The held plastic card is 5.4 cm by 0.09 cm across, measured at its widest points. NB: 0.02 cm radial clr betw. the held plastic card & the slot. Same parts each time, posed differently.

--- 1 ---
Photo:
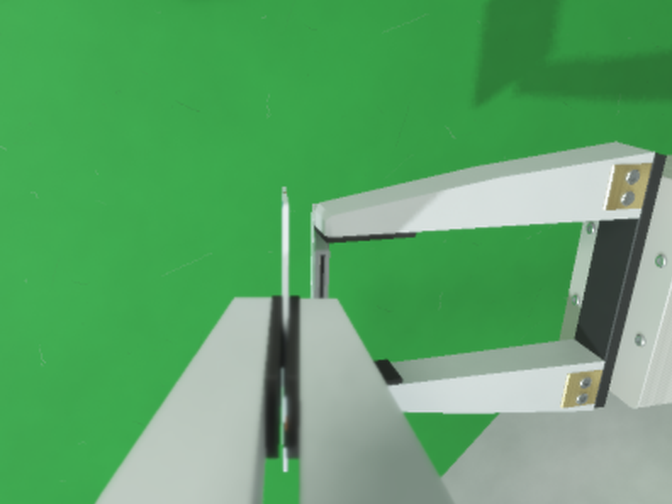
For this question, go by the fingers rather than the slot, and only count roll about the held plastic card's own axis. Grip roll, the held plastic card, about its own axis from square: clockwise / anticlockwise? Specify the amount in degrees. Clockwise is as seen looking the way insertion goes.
0°
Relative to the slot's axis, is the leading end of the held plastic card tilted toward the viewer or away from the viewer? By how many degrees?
away, 11°
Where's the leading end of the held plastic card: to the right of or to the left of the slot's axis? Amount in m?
left, 0.012 m
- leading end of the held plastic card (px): (283, 271)
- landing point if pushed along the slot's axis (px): (284, 261)

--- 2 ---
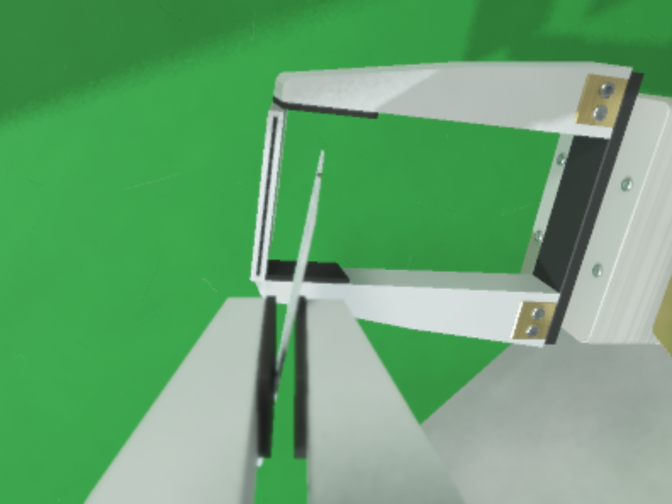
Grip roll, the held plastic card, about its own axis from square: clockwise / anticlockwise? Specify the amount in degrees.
clockwise, 11°
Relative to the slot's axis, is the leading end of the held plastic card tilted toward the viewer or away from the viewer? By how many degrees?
away, 1°
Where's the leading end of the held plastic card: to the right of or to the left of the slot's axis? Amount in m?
right, 0.014 m
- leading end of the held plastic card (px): (304, 235)
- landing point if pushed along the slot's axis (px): (305, 222)

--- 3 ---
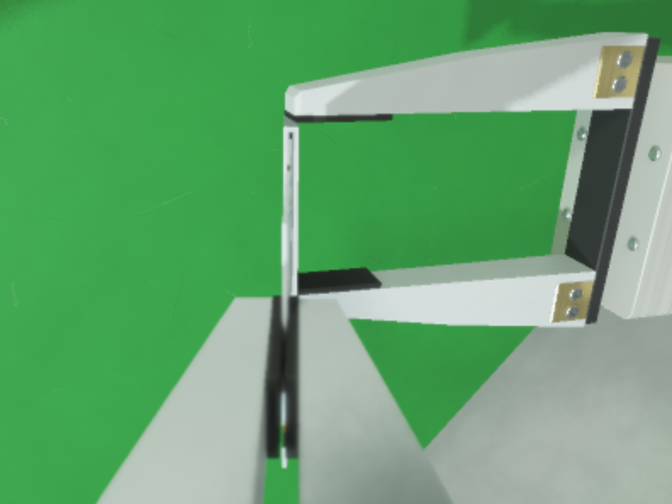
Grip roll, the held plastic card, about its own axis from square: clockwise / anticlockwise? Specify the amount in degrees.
0°
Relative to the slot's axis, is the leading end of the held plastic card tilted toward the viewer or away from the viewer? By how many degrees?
0°
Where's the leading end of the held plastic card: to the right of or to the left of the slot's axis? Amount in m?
0.000 m
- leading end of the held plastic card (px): (290, 226)
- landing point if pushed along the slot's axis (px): (290, 217)

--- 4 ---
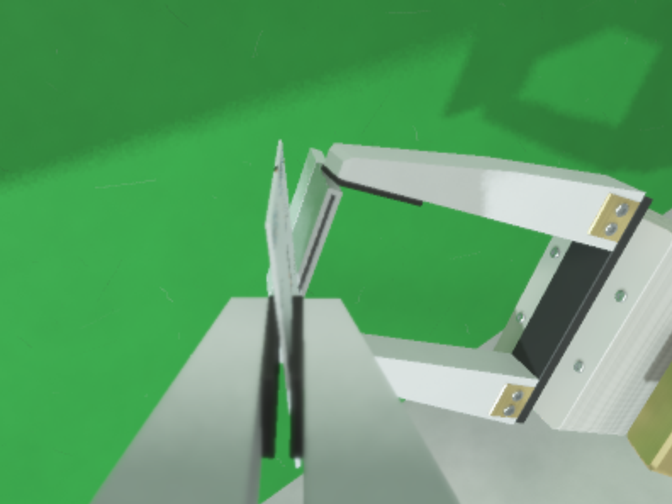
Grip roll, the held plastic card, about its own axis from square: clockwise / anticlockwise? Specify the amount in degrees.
anticlockwise, 6°
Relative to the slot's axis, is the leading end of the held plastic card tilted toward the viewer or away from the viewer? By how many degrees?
away, 2°
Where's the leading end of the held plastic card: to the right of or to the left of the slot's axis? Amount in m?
left, 0.002 m
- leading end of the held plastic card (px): (289, 226)
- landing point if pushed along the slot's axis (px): (289, 225)

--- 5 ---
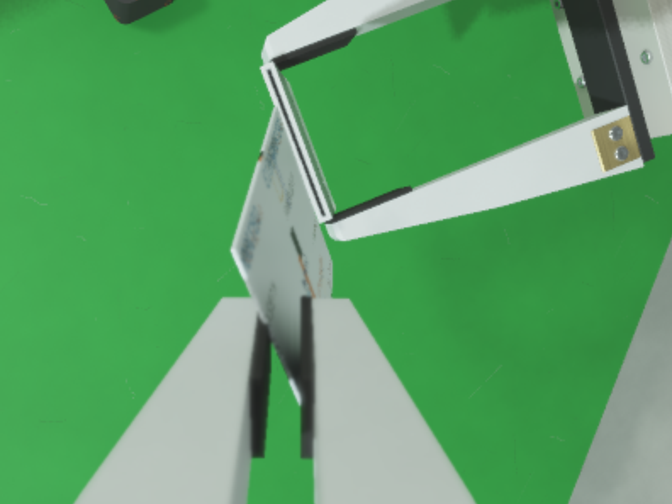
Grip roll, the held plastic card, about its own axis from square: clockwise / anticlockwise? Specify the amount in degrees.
anticlockwise, 19°
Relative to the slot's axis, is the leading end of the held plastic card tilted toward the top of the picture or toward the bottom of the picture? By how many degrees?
up, 21°
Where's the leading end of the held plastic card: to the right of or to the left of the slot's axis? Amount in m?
right, 0.006 m
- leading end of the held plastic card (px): (305, 190)
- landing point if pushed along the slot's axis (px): (312, 186)

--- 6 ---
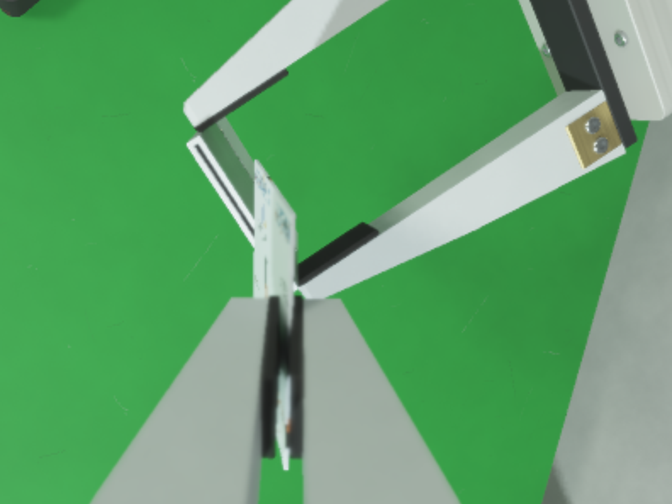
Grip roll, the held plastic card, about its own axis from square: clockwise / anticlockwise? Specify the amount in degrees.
clockwise, 1°
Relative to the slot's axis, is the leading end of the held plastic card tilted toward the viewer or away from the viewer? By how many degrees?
away, 7°
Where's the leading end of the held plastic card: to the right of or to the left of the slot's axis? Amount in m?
right, 0.005 m
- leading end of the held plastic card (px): (255, 245)
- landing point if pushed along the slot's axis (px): (255, 243)

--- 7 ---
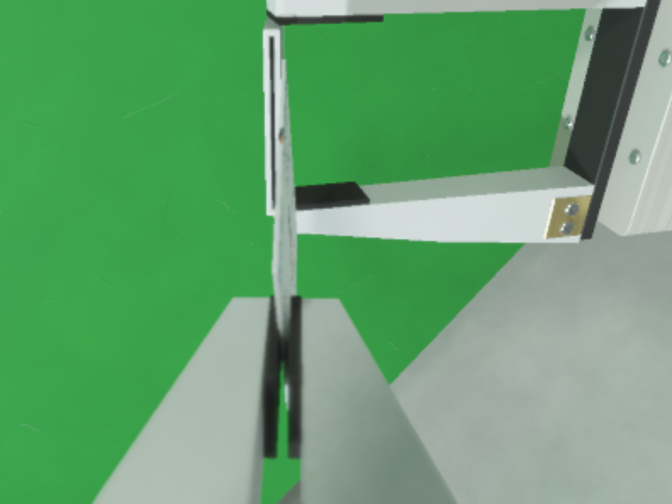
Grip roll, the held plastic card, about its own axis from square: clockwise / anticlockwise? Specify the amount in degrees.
anticlockwise, 4°
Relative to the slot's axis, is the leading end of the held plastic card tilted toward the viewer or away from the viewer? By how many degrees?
toward, 11°
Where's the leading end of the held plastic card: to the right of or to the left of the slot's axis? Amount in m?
right, 0.006 m
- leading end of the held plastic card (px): (290, 150)
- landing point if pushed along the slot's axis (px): (290, 133)

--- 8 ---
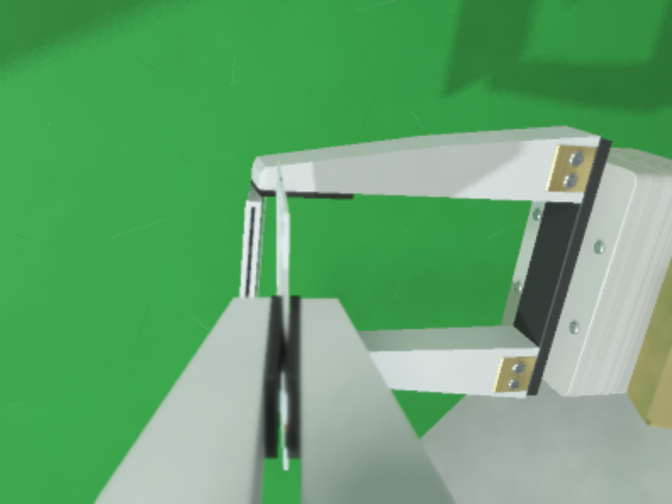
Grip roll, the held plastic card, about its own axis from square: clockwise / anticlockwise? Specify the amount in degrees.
0°
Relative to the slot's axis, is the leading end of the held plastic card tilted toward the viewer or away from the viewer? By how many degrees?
away, 6°
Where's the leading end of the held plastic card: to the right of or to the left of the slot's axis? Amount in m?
right, 0.008 m
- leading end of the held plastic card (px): (278, 247)
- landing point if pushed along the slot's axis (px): (279, 238)
